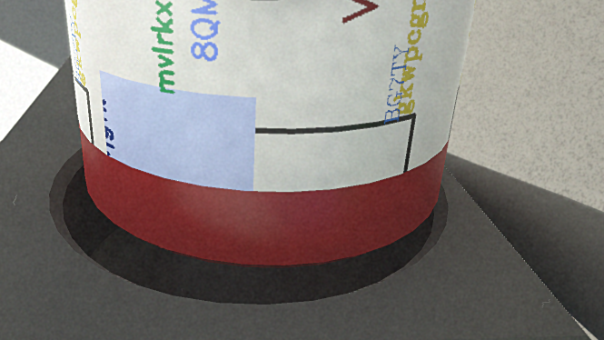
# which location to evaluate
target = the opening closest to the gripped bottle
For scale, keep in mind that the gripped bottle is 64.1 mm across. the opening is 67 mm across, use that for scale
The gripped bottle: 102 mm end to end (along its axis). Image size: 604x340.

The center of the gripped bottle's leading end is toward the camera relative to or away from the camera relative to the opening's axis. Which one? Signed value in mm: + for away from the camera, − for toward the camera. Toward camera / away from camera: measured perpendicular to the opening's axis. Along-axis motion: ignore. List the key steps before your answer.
Leading end at (260, 169), opening at (248, 174)
Gap along the axis ≈ 0.2 mm
Pushed straight in, it lands at (260, 170)
Its miss has a component of 5.0 px away from the camera
Scale that way ≈ 2.48 px/mm
Offset = 5.0 / 2.48 = 2.0 mm
=> +2.0

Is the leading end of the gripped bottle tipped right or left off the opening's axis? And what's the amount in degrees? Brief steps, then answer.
Leading end at (260, 169)
20 mm back along its center line: (264, 67)
If it were straight, that would be at (264, 67)
The difference has a component of 0.0 px right
At about 5.73 px/mm, that's 0.0 / 5.73 = 0.0 mm
Its tail end leans asin(0.0 / 20) = 0° that way
=> 0°
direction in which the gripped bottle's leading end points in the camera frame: [-0.02, 0.91, 0.42]
